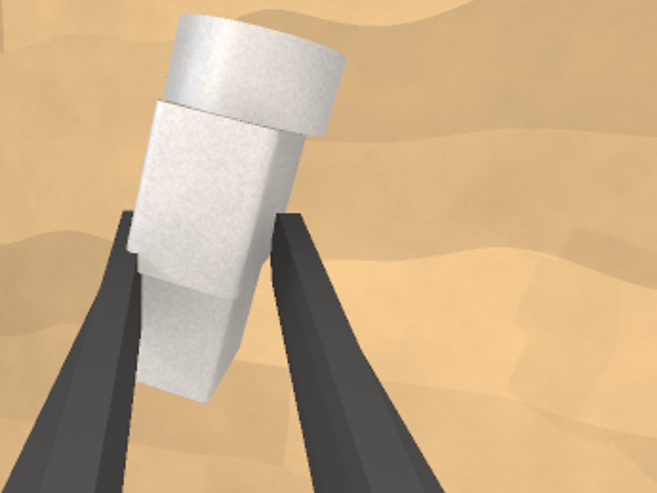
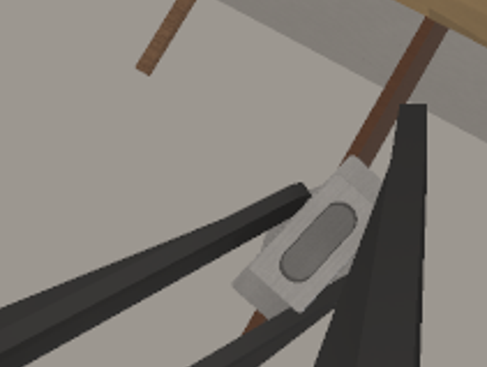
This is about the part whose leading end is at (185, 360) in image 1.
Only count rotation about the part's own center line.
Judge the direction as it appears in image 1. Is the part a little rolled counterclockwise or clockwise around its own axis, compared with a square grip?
Clockwise
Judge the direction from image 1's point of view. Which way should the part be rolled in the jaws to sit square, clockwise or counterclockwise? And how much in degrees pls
16° counterclockwise
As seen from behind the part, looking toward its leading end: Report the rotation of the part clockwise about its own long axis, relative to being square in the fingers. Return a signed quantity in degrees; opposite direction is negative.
16
